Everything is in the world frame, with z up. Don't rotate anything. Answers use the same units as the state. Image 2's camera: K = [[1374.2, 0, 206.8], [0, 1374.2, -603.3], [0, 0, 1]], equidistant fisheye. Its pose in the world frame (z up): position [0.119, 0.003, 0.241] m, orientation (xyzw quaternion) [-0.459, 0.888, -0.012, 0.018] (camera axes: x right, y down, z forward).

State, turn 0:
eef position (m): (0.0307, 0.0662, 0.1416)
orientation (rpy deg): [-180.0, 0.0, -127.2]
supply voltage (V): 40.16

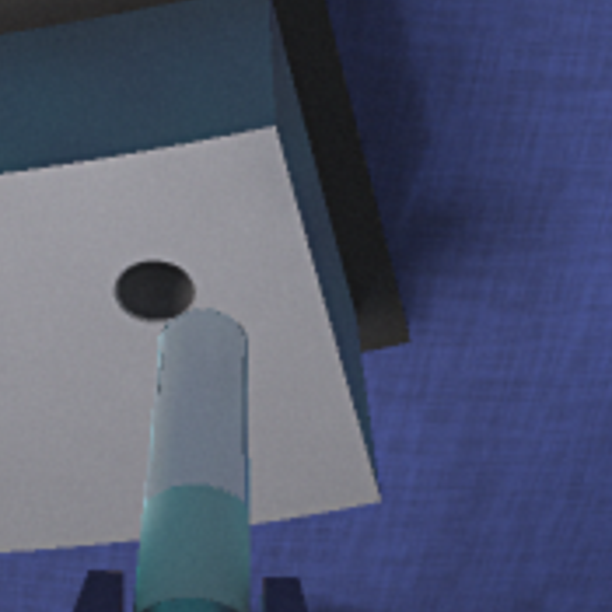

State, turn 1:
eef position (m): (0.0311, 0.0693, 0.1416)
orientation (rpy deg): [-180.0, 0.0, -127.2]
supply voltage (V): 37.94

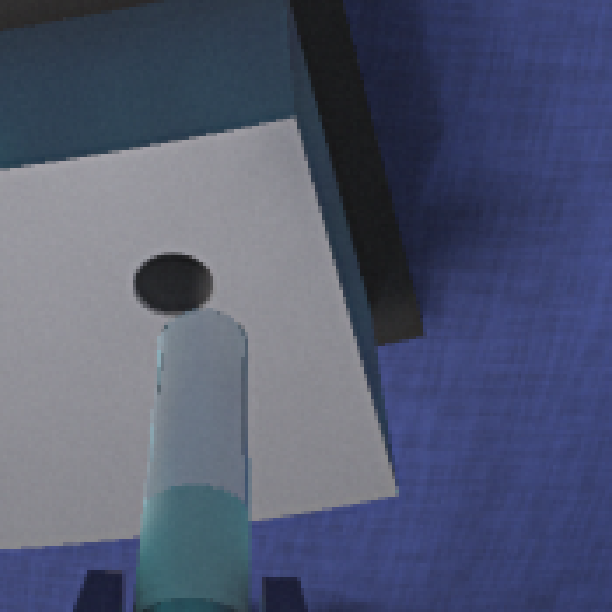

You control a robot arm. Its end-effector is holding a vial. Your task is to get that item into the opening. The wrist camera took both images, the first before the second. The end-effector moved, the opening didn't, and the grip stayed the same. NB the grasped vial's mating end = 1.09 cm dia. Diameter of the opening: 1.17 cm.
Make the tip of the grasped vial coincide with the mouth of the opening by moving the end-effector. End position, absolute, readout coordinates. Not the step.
(0.0217, 0.0823, 0.1075)

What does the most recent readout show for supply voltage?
37.94 V

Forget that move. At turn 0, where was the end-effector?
(0.0307, 0.0662, 0.1416)

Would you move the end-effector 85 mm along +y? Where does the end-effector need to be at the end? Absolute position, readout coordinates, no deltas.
(0.0311, 0.1543, 0.1416)
